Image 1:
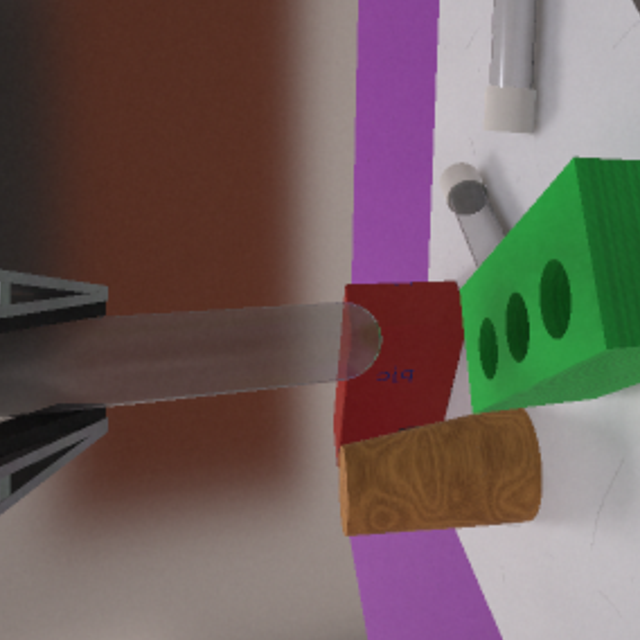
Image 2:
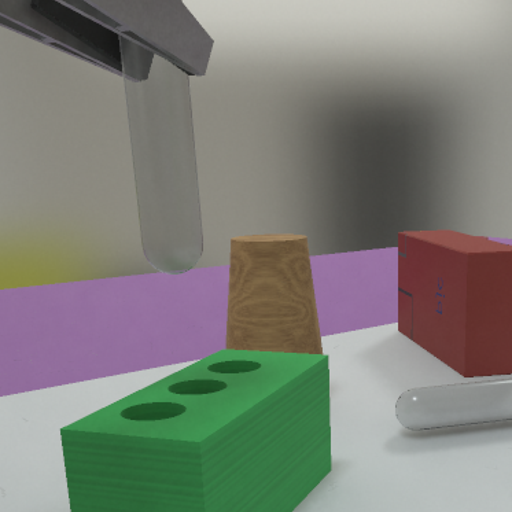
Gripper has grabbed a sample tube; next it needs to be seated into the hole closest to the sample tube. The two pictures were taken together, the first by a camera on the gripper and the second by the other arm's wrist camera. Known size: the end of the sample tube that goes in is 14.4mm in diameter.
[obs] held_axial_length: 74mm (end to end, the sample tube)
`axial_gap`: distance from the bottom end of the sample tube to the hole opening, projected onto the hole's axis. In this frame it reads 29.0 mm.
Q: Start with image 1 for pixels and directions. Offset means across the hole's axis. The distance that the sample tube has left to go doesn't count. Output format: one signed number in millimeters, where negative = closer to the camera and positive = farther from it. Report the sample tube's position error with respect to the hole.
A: -4
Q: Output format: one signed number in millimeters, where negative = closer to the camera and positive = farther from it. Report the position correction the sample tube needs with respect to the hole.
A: 4
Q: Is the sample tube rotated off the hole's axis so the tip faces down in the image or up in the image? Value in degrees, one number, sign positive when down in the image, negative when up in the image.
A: -1
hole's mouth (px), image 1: (516, 327)
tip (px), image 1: (380, 337)
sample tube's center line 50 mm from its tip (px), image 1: (49, 366)
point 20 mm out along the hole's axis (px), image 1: (422, 333)
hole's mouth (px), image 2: (197, 386)
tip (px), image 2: (175, 273)
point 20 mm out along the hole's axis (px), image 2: (191, 308)
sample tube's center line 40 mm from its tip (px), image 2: (157, 93)
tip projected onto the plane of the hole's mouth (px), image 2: (185, 391)
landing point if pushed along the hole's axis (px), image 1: (524, 328)
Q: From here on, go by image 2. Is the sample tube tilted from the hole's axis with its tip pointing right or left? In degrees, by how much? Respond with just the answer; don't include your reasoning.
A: right, 1 degree
